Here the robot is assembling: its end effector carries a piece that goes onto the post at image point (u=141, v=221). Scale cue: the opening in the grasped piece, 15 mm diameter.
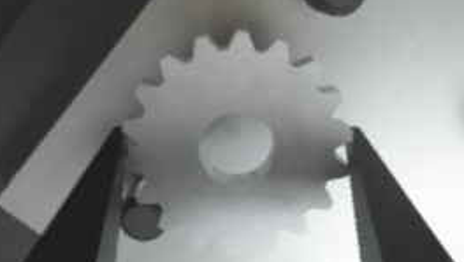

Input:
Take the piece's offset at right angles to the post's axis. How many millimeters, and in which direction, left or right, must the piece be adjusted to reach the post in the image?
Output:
16.6 mm, left

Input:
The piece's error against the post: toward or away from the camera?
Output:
Toward
